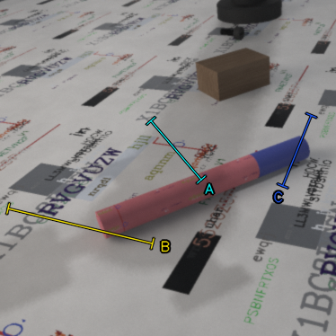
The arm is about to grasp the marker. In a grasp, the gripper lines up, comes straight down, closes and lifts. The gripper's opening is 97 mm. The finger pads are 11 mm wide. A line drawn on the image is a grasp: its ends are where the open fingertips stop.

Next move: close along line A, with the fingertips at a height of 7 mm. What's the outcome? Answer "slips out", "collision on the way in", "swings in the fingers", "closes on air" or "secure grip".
collision on the way in
